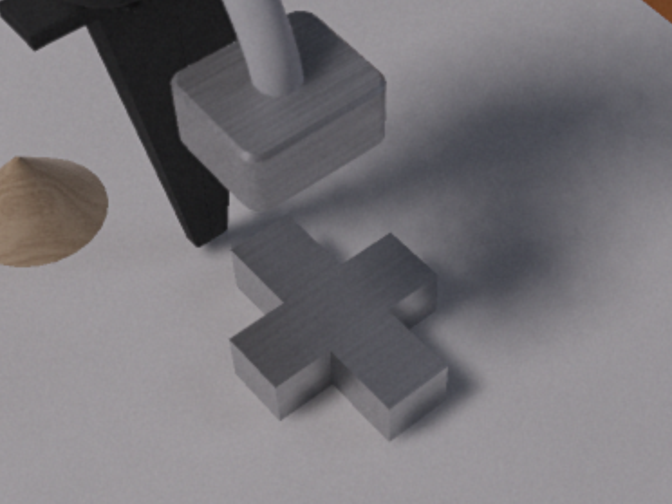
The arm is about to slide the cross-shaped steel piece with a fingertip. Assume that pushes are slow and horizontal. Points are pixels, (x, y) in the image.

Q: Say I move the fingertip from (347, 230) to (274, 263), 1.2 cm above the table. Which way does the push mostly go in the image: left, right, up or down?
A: left

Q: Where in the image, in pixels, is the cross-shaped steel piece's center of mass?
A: (336, 324)

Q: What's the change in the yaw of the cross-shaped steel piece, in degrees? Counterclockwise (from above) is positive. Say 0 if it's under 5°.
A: 23
